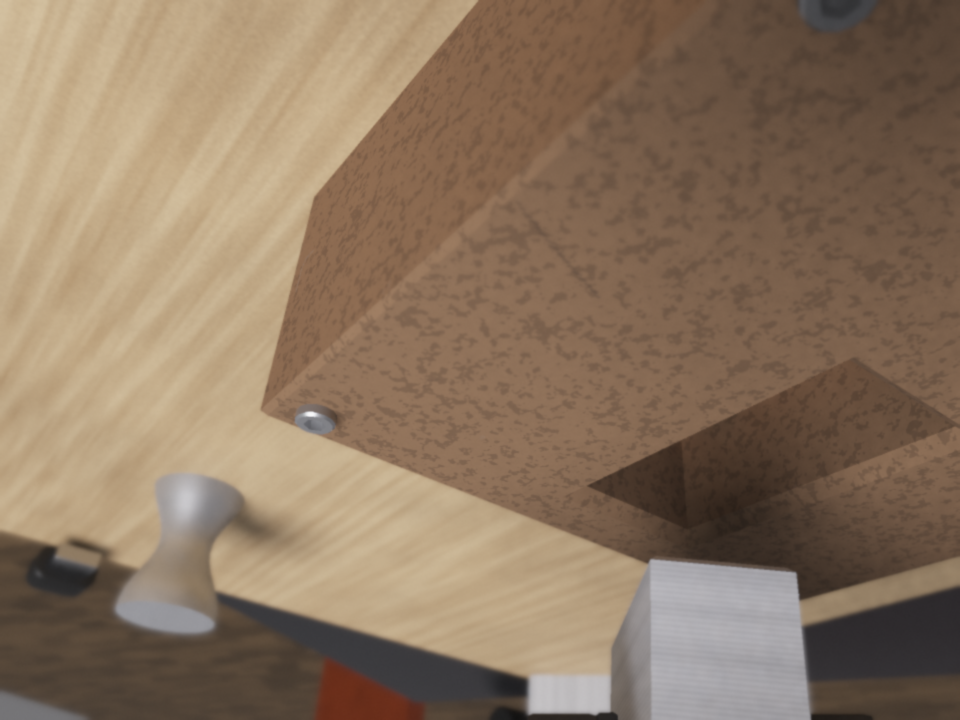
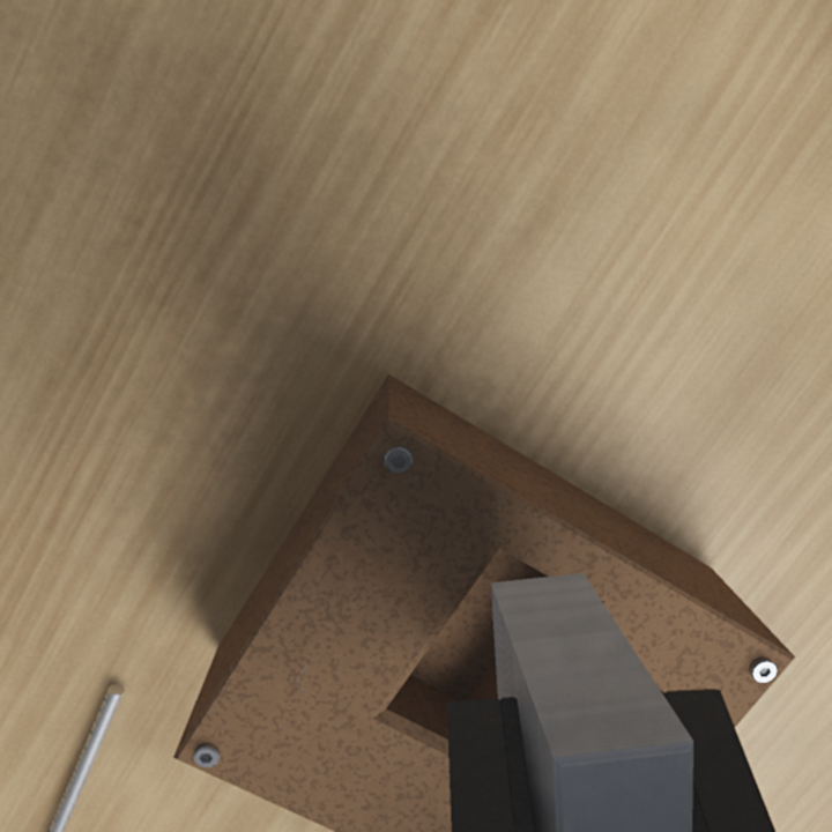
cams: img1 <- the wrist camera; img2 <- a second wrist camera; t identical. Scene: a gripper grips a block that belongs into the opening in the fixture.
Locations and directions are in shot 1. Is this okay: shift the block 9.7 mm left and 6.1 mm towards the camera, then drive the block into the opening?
Not yet. That move goes the wrong way. Turn the block 37° clockwise, as seen from its back end. Move the block 9.7 mm right and 6.1 mm towards the camera. Then push it straight in.
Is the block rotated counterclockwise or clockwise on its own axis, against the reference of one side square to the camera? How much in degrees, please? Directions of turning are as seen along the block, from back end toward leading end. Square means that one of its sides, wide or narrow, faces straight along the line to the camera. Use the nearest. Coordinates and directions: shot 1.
clockwise, 11°
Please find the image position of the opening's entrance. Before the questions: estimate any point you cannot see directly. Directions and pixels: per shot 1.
(754, 471)
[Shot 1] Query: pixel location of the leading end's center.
(690, 610)
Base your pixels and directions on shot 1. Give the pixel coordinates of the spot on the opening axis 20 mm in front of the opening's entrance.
(772, 622)
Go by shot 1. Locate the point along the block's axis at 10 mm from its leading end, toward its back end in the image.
(692, 690)
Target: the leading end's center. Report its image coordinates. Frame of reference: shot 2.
(540, 671)
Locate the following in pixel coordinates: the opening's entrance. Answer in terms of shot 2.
(486, 660)
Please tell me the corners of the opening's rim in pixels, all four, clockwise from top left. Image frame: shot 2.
(501, 553), (591, 604), (473, 759), (385, 715)
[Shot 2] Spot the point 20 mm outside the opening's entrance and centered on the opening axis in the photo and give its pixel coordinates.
(502, 730)
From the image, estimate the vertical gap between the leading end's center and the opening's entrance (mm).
16.2 mm
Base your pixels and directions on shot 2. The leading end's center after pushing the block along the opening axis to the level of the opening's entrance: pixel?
(523, 621)
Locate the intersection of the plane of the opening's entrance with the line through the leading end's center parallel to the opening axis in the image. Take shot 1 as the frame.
(682, 495)
